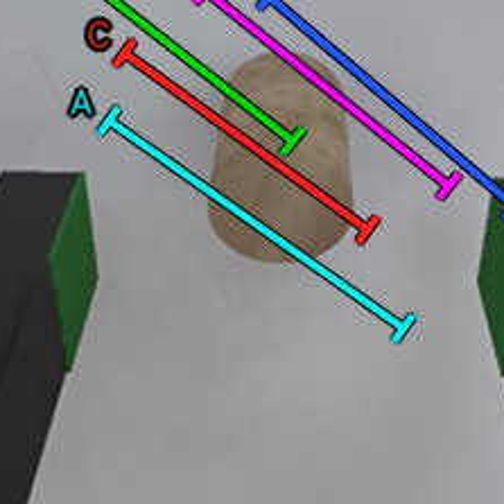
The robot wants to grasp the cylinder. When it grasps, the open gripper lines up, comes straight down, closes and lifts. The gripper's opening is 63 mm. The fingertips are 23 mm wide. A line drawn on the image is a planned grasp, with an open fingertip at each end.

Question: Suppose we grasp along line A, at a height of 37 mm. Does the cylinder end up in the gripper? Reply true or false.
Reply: false
